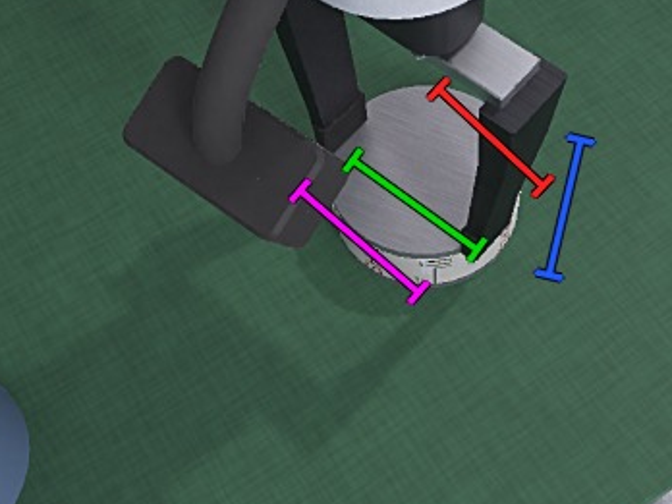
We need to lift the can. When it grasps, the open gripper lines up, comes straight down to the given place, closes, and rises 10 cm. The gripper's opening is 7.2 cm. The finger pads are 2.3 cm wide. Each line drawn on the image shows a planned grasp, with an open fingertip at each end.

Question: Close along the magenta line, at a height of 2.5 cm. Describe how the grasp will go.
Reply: It slips out as the fingers close.
